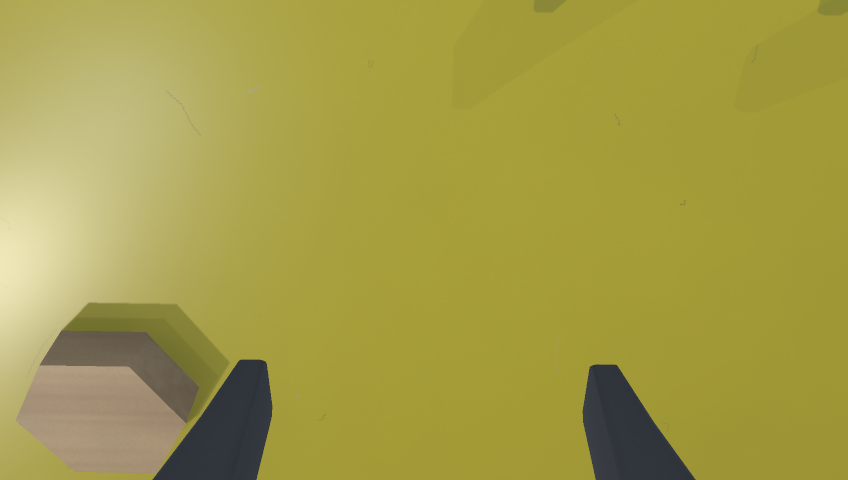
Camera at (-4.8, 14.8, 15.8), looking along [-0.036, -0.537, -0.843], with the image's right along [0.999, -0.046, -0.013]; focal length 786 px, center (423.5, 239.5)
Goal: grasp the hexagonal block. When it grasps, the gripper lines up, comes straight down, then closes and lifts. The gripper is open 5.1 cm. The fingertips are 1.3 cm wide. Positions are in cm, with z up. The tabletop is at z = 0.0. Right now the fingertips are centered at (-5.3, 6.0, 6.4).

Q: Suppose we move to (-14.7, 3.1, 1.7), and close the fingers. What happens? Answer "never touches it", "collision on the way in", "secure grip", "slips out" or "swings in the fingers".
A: never touches it

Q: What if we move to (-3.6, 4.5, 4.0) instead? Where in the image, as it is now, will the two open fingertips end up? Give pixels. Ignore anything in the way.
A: (385, 354) and (644, 358)

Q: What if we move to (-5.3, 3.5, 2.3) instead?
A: (319, 341) and (549, 345)
